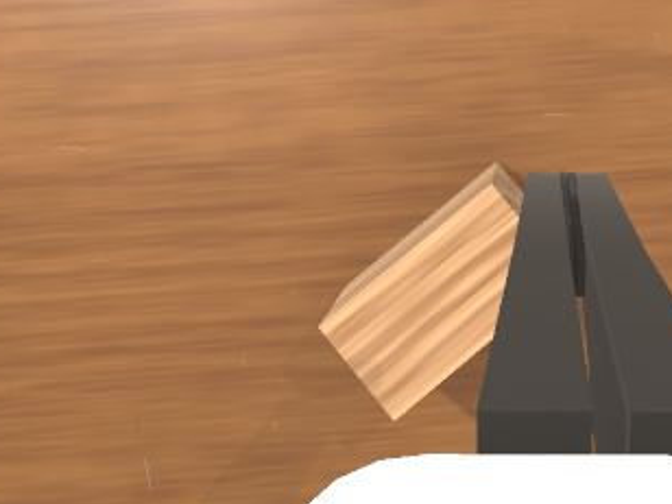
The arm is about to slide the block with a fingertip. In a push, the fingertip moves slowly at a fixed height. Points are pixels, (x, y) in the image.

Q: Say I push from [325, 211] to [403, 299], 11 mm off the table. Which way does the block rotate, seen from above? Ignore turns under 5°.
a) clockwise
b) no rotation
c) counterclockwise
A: c
